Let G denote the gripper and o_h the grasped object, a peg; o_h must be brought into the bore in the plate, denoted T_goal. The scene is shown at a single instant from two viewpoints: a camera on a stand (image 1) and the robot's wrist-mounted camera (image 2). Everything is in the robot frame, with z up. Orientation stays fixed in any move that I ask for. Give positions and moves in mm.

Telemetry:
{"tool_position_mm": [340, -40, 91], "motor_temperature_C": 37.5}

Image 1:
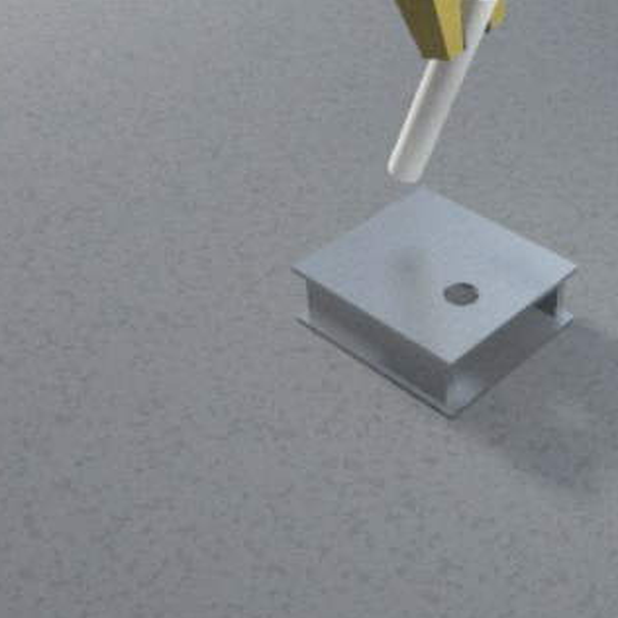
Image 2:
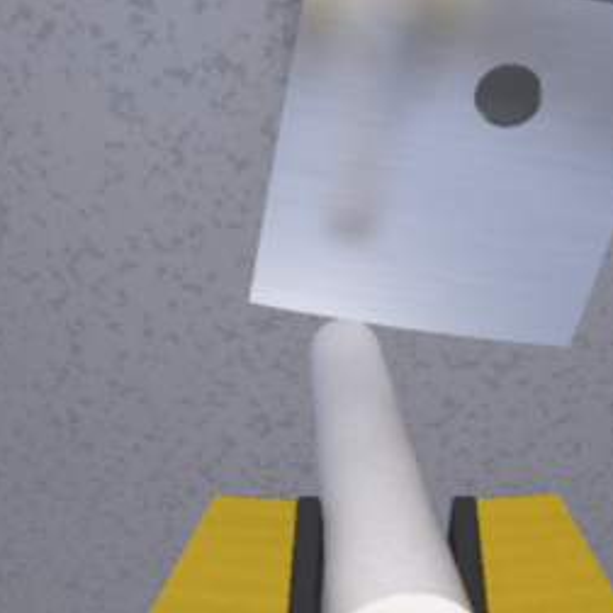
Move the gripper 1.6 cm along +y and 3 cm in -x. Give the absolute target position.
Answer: [310, -24, 91]

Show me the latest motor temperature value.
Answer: 37.5 C

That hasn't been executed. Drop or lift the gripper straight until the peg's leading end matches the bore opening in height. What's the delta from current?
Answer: [0, 0, -17]
